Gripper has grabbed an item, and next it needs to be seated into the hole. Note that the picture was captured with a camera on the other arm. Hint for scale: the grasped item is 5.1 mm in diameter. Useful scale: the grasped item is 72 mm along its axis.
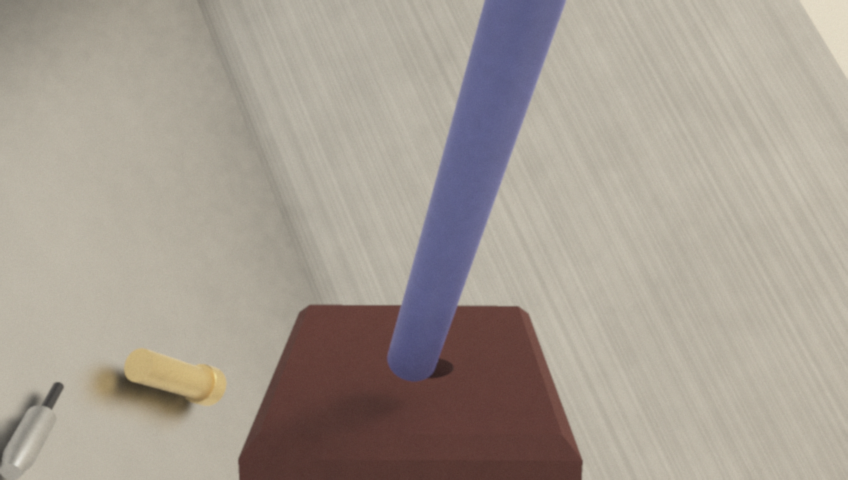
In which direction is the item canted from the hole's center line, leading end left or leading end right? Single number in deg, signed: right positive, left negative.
-10

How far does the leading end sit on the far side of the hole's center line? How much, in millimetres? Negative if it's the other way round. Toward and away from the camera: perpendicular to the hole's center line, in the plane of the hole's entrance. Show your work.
Leading end at (410, 362), hole at (427, 367)
Gap along the axis ≈ 4.1 mm
Pushed straight in, it lands at (410, 398)
Its miss has a component of 31.4 px closer to the camera
Scale that way ≈ 3.92 px/mm
Offset = 31.4 / 3.92 = 8.0 mm
Answer: -8.0

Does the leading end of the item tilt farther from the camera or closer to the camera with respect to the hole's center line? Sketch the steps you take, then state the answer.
If it were straight, the item would be seen about 66° from end-on
It's seen about 34° from end-on
Its tail end leans 66 - 34 = 32° closer to the camera, so its leading end points farther from the camera
Answer: farther
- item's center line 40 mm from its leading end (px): (512, 39)
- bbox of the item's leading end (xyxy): [391, 345, 430, 379]
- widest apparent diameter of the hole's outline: 52 px
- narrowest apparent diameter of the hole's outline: 21 px
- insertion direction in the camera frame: [-0.01, 0.97, 0.26]
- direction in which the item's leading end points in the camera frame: [-0.18, 0.66, 0.73]
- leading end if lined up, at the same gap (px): (428, 333)
